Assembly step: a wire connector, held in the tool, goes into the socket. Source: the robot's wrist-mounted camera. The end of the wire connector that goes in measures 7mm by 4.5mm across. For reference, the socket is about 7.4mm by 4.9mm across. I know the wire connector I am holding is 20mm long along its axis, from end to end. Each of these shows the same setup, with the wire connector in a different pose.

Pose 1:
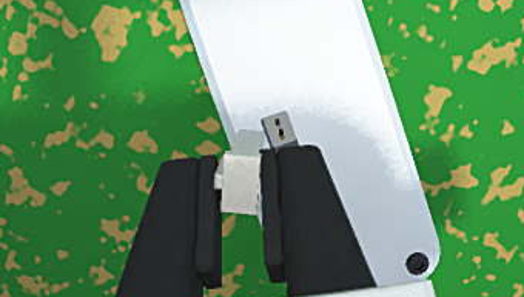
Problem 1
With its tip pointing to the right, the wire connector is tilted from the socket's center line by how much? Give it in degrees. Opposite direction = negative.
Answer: 3

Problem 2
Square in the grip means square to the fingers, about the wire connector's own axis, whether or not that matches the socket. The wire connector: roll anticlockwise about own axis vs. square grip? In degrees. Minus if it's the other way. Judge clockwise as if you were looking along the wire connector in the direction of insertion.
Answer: -12

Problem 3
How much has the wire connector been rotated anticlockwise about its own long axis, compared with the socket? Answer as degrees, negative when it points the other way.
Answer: -24

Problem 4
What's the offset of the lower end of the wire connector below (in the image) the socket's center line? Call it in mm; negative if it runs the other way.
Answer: 3

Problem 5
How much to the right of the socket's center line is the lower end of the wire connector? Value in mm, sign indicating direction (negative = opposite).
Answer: -5

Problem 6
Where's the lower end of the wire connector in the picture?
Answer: (250,149)

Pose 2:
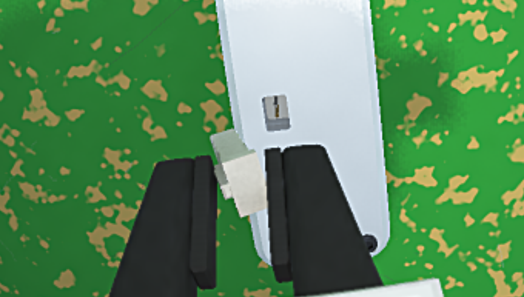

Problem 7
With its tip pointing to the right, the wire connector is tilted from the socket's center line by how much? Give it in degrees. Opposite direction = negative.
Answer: -12

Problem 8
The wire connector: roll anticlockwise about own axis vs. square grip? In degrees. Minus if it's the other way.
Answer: 9

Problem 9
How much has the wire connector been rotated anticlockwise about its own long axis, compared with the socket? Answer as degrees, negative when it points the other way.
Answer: 8

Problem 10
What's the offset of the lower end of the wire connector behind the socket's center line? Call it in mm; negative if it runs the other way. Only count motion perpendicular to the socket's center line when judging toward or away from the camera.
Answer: 3

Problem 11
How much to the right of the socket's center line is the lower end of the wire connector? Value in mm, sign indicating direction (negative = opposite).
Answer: -8

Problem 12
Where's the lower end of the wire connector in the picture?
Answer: (227,150)

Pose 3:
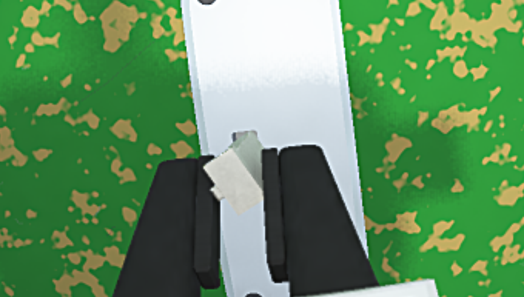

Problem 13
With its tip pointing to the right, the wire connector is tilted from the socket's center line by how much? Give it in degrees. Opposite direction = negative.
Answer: 5

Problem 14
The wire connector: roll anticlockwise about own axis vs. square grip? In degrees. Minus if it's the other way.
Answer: 28

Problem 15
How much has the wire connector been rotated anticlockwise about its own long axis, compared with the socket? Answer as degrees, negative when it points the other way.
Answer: 28

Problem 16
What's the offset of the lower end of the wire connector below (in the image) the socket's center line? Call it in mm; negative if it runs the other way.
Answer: -2

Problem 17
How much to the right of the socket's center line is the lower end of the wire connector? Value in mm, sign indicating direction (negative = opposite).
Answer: 2

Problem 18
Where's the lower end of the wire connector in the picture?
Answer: (252,153)

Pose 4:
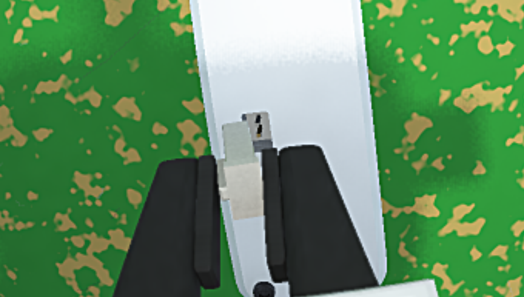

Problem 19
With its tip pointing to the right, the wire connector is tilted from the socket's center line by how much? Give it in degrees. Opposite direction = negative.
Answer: -9

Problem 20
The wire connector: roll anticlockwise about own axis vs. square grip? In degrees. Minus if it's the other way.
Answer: 0

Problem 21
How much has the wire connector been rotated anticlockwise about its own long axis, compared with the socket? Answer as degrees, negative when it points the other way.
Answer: 0

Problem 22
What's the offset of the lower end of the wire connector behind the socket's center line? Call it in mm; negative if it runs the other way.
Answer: 1

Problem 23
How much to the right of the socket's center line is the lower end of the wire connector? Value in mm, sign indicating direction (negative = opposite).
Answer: -3

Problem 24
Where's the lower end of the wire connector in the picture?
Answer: (237,140)

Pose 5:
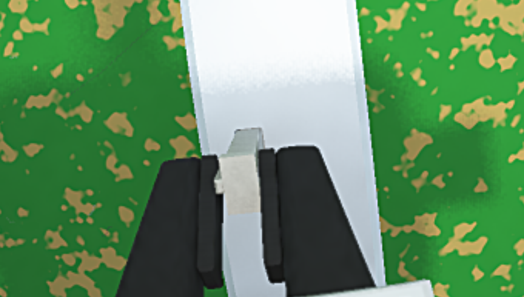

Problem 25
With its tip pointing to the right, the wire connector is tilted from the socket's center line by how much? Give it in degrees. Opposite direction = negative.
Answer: 0

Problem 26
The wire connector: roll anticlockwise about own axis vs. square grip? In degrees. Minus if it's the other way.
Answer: 0

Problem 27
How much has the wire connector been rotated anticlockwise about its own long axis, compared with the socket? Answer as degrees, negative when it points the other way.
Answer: 0

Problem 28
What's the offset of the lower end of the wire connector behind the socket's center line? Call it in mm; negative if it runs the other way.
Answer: 0

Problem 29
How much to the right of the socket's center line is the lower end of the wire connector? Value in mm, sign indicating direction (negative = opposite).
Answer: 0

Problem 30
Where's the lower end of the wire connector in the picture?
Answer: (250,148)

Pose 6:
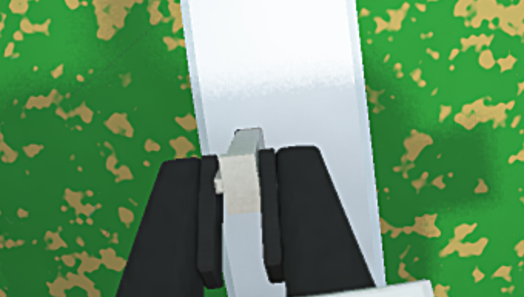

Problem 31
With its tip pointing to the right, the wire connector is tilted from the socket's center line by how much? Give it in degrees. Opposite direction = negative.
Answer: 0

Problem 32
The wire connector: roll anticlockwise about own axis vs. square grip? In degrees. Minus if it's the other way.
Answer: 0

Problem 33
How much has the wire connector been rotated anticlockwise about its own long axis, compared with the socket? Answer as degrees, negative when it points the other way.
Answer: 0

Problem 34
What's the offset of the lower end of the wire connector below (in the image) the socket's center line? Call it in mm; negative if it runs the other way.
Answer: 0

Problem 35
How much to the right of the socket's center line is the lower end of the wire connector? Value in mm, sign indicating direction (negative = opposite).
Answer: 0

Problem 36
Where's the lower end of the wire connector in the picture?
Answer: (250,149)

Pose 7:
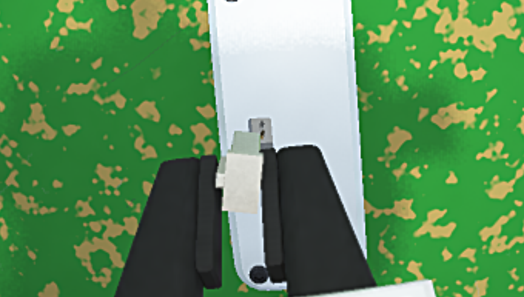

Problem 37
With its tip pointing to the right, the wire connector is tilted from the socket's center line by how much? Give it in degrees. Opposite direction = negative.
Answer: -3

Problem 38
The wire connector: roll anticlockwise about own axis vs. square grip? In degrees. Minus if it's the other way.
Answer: -14

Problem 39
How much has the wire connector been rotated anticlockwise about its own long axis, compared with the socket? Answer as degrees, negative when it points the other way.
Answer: -11

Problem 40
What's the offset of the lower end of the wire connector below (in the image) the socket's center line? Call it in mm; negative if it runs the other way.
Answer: -2

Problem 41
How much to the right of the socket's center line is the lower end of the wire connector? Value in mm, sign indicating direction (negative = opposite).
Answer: -1

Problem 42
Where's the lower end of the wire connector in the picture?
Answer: (245,151)

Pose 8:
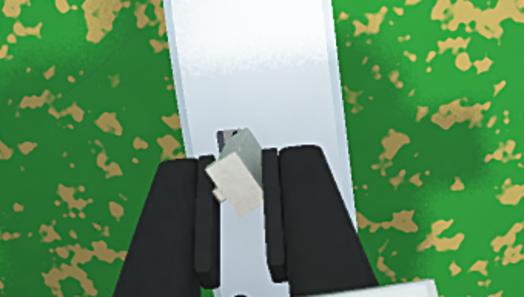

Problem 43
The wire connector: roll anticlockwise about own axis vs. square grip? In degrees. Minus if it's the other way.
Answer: 26

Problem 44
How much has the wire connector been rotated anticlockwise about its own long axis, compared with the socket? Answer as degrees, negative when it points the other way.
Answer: 26

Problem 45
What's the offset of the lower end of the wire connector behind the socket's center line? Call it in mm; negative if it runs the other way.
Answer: -2

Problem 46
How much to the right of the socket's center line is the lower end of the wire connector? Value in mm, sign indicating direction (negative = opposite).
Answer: 3

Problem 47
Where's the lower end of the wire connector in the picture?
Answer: (248,149)
